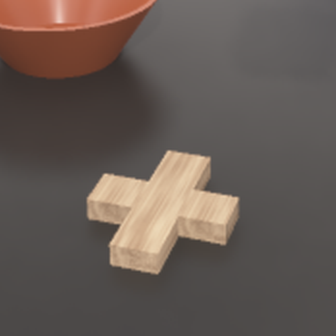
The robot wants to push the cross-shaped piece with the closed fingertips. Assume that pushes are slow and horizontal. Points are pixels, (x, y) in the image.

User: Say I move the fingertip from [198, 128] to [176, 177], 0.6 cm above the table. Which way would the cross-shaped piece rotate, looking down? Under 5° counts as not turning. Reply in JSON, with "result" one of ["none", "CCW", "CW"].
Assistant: {"result": "none"}
